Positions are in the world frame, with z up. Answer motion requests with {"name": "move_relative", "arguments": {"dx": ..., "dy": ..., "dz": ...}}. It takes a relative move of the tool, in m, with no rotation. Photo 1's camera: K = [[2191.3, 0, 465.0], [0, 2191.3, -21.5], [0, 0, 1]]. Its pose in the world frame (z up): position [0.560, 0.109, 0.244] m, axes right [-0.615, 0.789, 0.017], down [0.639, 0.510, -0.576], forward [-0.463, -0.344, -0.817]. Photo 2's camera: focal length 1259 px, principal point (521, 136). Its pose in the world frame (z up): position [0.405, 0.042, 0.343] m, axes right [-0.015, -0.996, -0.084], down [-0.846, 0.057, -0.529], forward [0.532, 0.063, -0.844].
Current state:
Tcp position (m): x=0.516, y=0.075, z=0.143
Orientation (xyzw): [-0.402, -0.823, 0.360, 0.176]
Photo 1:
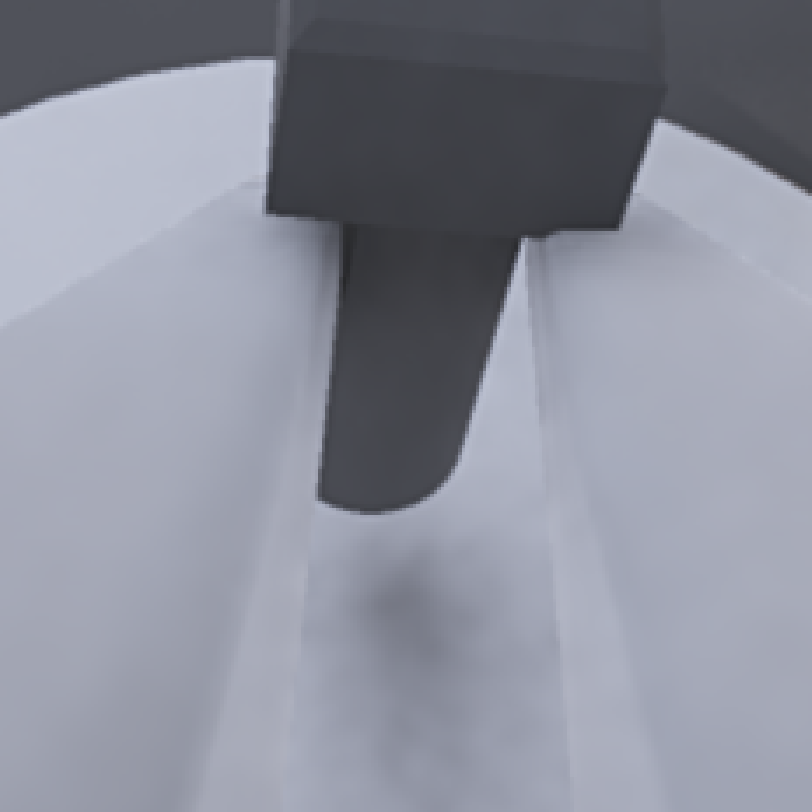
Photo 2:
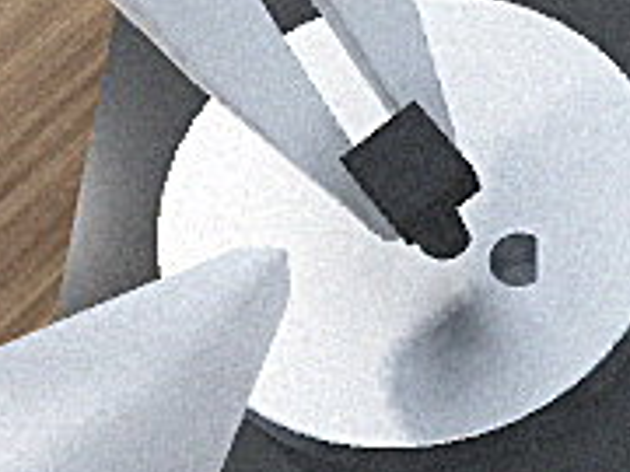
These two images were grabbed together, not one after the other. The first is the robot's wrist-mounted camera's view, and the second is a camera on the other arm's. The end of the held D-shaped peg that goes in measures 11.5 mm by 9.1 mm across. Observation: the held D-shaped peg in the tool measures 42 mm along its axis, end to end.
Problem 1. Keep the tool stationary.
{"name": "move_relative", "arguments": {"dx": 0.000, "dy": 0.000, "dz": 0.000}}
